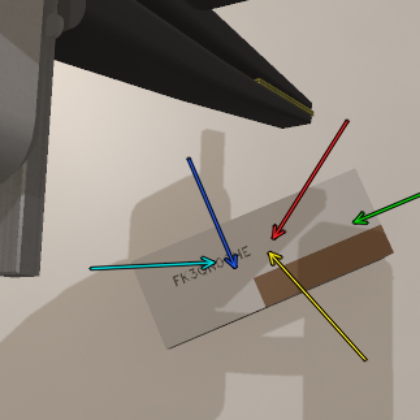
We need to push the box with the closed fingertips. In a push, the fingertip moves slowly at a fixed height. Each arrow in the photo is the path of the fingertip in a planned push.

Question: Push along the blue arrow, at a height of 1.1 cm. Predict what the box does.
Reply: It slides, and turns counterclockwise by about 20° (seen from above).
